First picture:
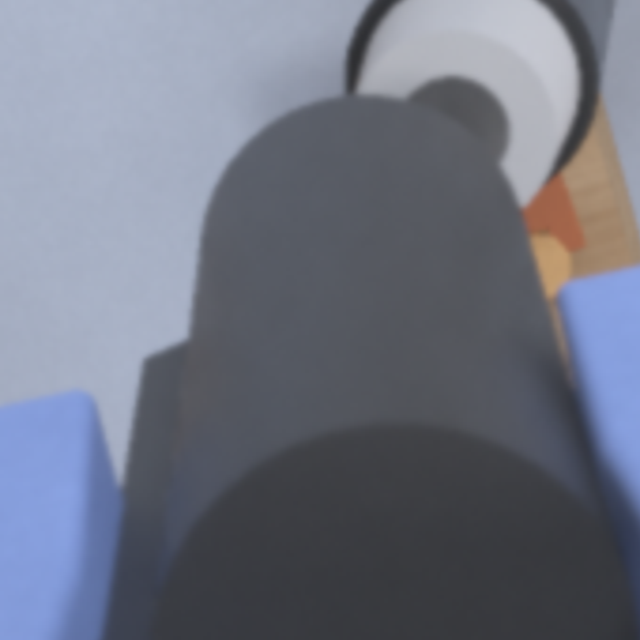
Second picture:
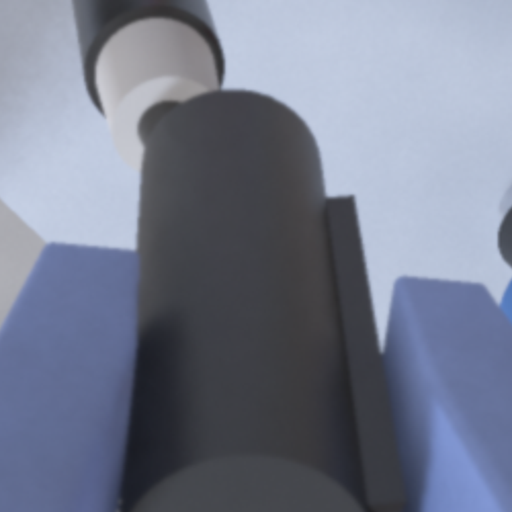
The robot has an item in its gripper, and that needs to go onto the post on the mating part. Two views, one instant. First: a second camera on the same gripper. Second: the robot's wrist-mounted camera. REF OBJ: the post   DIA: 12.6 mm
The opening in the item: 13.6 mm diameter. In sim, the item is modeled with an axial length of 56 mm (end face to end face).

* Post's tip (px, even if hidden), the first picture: (439,168)
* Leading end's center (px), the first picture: (363,253)
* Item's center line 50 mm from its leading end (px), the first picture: (391,600)
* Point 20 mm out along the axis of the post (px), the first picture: (403,268)
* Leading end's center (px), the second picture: (231,169)
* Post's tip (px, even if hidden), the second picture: (178,168)
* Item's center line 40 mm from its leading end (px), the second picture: (241,420)
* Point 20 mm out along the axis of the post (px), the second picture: (205,280)
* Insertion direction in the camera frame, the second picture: [-0.16, -0.49, 0.86]
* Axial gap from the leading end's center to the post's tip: 0.0047 m
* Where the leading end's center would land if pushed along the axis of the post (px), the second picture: (224,146)
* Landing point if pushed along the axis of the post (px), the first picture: (373,231)

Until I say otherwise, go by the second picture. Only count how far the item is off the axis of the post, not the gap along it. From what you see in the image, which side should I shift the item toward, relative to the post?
The left

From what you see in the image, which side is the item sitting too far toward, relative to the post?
The right

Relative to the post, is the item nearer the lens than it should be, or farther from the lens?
Nearer

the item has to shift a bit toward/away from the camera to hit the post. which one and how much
away, 1.1 mm

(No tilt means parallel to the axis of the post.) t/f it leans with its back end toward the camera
true

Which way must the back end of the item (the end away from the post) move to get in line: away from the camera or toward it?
Away from the camera

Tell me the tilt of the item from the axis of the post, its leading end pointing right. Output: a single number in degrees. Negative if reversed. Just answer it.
6
